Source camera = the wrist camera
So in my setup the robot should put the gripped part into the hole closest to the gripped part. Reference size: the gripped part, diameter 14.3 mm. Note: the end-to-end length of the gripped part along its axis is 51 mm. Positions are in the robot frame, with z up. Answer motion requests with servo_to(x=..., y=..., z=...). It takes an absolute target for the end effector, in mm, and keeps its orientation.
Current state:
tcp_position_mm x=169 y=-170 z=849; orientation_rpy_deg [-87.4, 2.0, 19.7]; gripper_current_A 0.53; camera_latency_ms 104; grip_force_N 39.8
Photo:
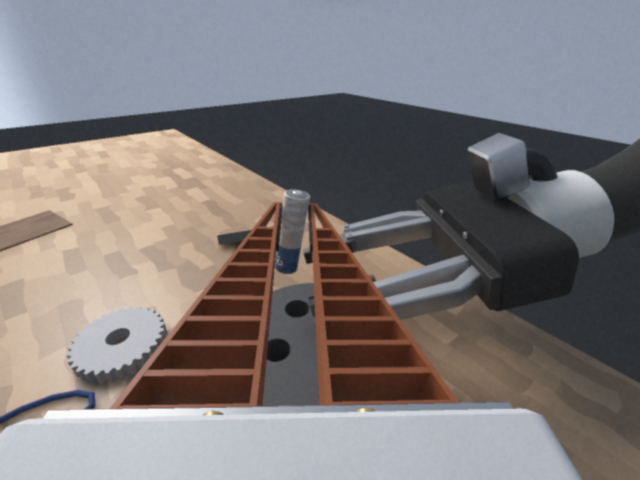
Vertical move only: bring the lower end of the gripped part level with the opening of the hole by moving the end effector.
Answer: servo_to(x=169, y=-170, z=814)

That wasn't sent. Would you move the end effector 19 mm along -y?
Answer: servo_to(x=169, y=-189, z=849)
